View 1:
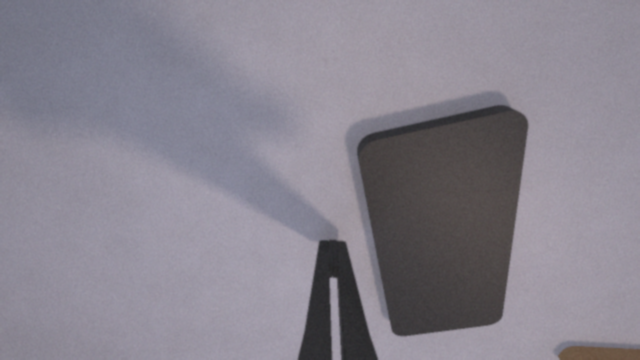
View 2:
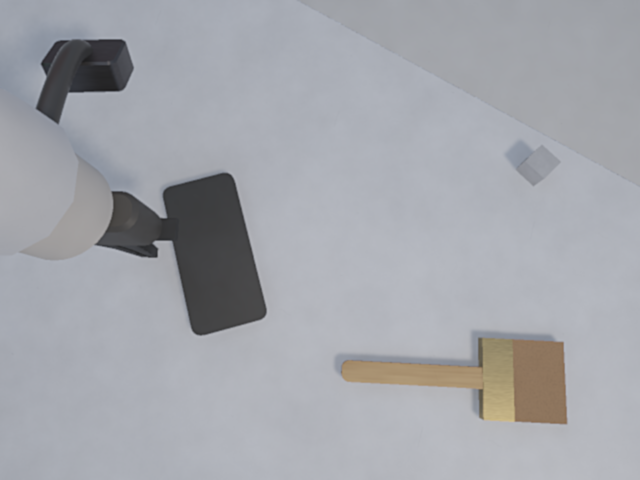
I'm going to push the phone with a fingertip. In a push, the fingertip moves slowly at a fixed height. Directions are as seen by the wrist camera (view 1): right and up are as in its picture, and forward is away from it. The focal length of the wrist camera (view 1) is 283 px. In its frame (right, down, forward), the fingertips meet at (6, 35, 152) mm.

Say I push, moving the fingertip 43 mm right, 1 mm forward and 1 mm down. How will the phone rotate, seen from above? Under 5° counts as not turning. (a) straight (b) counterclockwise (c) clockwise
a
